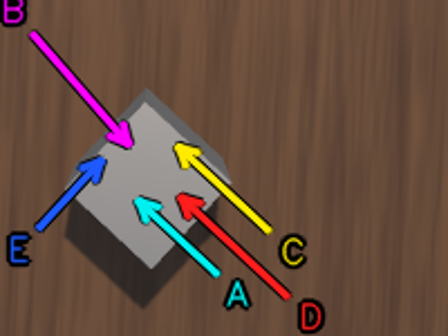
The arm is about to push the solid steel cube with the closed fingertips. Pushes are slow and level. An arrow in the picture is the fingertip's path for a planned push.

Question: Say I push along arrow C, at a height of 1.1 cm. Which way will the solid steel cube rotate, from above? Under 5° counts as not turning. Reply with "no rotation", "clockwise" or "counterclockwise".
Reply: counterclockwise
